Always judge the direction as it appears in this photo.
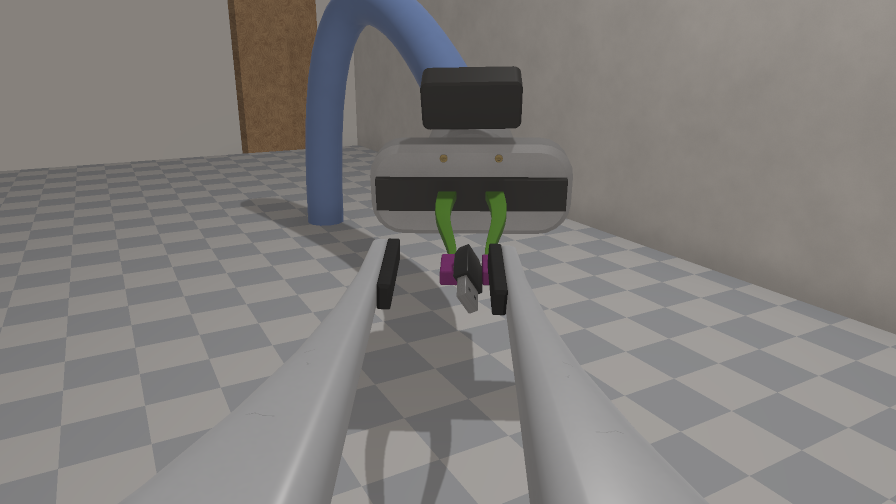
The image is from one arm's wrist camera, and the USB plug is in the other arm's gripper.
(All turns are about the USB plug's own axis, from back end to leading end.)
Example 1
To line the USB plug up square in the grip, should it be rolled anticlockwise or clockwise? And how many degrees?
clockwise, 27 degrees
